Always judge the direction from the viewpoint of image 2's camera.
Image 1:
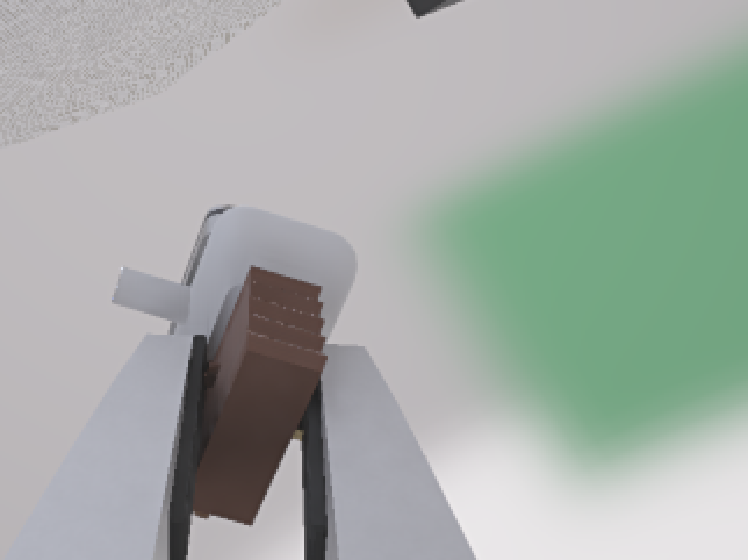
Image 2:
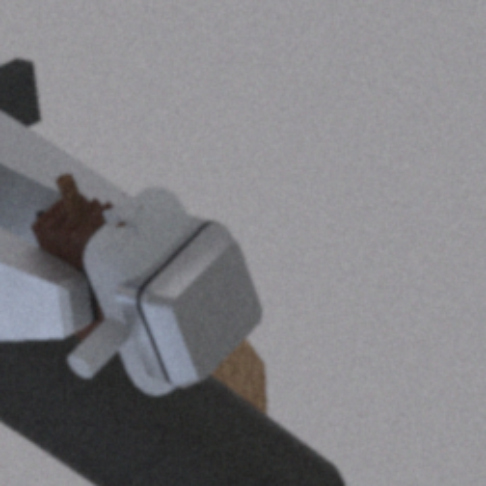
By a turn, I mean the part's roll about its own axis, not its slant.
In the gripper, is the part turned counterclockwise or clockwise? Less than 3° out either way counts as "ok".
counterclockwise
